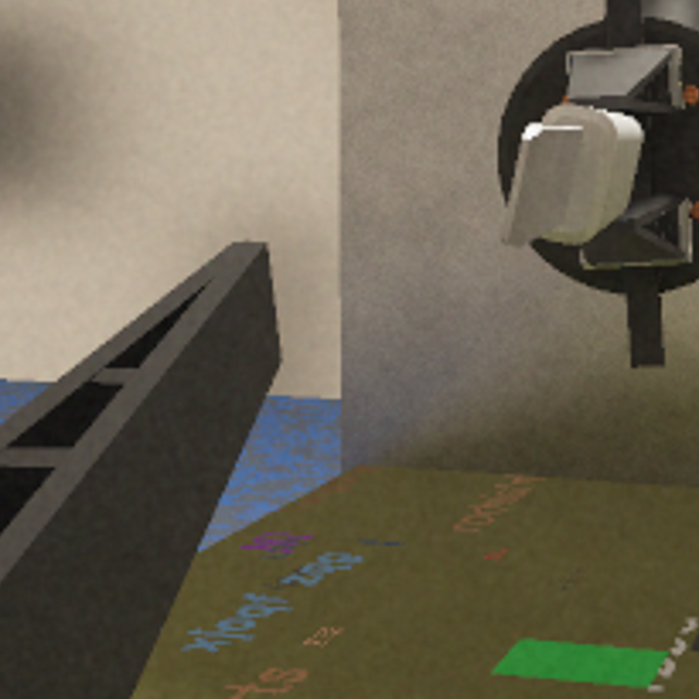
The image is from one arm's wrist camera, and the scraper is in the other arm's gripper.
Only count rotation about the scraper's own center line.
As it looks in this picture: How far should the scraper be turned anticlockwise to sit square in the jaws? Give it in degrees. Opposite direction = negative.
16
